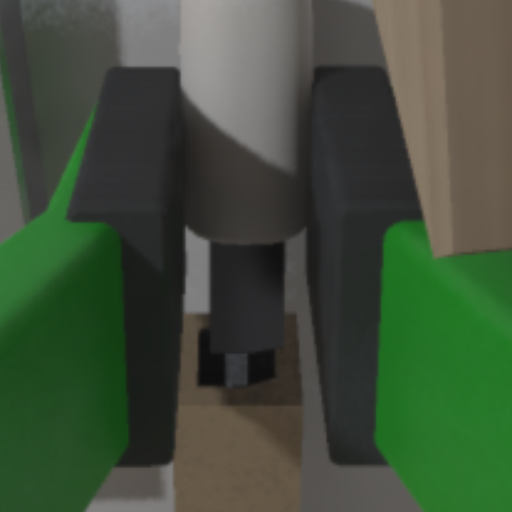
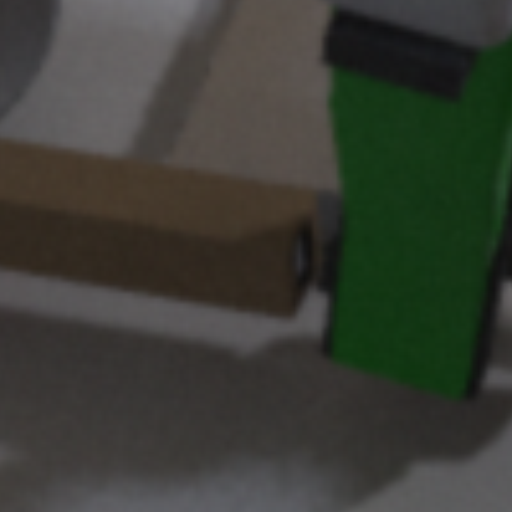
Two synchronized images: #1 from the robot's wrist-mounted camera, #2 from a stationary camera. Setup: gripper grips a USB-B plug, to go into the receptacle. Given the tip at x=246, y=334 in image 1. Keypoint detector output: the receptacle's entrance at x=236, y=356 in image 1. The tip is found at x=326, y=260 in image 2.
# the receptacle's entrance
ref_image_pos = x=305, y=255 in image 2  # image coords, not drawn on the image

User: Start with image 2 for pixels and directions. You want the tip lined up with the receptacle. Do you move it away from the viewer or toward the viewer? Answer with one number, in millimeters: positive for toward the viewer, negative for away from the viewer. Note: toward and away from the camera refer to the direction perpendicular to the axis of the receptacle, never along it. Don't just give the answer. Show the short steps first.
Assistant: Image 2: tip at x=326, y=260, receptacle at x=305, y=255
Image 1: tip at x=246, y=334, receptacle at x=236, y=356
Let g be the gap along the axis, d the offset away from image 2's camera, and s the offset downward in image 2
s ≈ 0.2 mm
In image 2 it looks 3.1 mm out along the axis: 0.96 g + 0.27 d = 3.1
In image 1 it looks 1.0 mm across the axis (right is positive): -0.73 d + 0.68 s = 1.0
Solving: g = 3.6 mm, d = -1.2 mm
Answer: -1.2

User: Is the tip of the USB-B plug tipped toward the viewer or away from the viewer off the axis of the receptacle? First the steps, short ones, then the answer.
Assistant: If it were straight, the USB-B plug would be seen about 75° from end-on
It's seen about 85° from end-on
Its back end leans 85 - 75 = 10° away from the viewer, so its tip points toward the viewer
Answer: Toward
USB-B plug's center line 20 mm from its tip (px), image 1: x=246, y=145
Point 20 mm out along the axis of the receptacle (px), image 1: x=236, y=196
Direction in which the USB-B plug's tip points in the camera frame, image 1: [0.01, 0.96, 0.27]
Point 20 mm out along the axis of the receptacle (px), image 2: x=438, y=278
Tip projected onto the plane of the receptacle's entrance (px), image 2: x=302, y=256
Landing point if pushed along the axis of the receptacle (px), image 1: x=246, y=361
